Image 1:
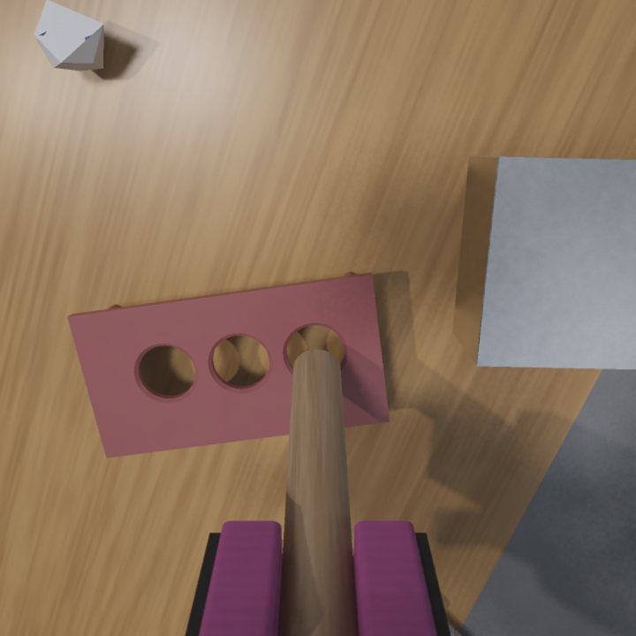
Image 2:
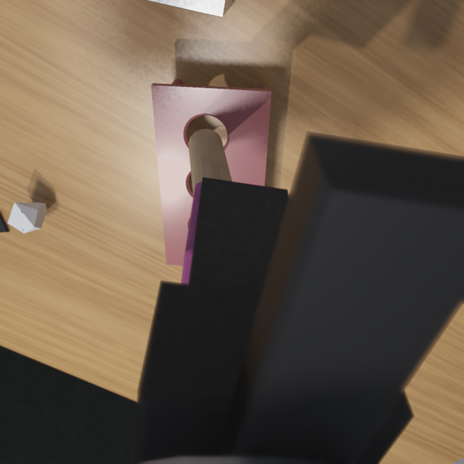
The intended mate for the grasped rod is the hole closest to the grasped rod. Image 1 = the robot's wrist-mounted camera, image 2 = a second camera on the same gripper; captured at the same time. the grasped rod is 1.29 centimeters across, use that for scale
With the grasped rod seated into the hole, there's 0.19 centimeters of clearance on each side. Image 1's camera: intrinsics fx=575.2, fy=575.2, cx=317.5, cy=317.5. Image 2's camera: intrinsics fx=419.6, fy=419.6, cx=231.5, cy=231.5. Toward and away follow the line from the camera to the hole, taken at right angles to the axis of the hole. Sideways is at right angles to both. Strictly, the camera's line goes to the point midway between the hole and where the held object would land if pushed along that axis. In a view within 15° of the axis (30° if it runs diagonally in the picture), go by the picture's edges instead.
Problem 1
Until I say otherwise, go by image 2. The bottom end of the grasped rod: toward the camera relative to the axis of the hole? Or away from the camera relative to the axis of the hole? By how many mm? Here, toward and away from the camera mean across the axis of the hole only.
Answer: toward, 1 mm

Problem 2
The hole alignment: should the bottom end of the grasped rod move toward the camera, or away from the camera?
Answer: away

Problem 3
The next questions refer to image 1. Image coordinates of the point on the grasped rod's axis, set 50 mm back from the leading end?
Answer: (317, 515)

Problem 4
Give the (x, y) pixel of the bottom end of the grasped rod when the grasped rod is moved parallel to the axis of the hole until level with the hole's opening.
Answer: (316, 357)

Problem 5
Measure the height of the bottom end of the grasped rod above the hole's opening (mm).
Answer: 9 mm

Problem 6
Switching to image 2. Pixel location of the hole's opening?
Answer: (206, 136)

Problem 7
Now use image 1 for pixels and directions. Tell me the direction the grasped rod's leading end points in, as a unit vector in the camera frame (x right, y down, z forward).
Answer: [0.00, -0.50, 0.87]

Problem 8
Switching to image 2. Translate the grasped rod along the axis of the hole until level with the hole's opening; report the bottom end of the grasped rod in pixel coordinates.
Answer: (209, 135)

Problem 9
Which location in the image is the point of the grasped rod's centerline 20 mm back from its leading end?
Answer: (209, 170)

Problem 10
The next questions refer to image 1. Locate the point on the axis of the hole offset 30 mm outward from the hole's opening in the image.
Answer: (314, 397)

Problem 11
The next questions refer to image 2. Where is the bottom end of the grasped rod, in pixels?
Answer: (205, 145)

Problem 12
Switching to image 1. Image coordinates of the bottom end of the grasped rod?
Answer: (316, 369)

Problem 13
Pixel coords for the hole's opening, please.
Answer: (315, 353)

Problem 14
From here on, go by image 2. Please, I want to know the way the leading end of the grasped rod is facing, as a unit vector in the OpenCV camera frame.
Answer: [-0.12, -0.59, 0.80]

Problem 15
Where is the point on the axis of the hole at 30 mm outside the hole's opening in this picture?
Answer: (192, 169)
